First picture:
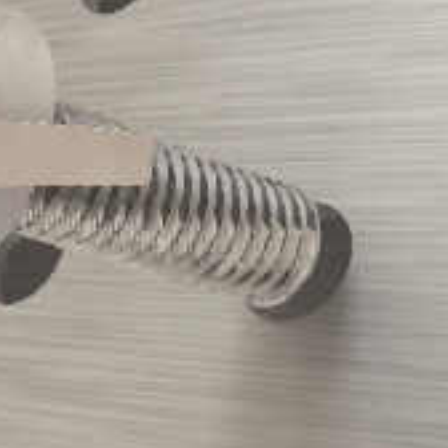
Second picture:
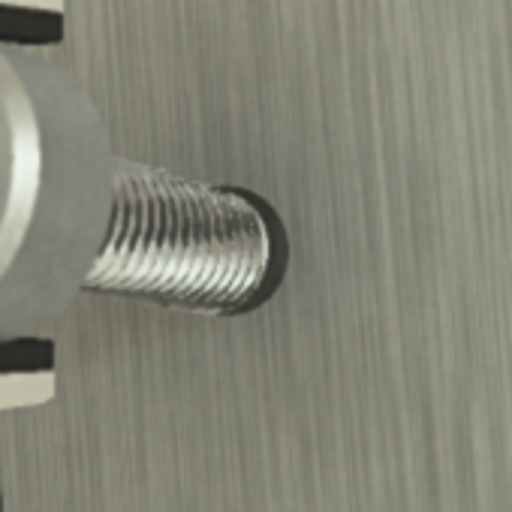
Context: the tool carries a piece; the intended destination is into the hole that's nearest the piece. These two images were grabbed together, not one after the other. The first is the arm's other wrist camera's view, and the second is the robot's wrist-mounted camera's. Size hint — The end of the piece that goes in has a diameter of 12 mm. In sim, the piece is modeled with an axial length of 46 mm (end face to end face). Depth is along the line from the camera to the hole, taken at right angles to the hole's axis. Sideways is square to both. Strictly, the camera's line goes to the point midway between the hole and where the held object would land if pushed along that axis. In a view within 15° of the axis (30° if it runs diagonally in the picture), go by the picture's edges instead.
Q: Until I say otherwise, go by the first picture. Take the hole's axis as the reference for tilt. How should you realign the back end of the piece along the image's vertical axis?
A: Tilt it up
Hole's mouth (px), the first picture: (294, 261)
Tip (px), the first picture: (276, 246)
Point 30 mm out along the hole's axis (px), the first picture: (95, 109)
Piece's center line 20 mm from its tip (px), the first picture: (111, 191)
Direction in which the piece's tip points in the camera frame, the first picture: [0.79, 0.27, 0.55]
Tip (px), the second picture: (214, 253)
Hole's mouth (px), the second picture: (225, 250)
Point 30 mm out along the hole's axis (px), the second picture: (114, 251)
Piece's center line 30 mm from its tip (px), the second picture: (29, 206)
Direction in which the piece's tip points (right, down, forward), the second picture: [0.57, 0.15, 0.81]
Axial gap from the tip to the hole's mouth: 3.3 mm
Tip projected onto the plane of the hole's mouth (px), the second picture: (225, 252)
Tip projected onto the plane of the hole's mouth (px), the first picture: (296, 261)
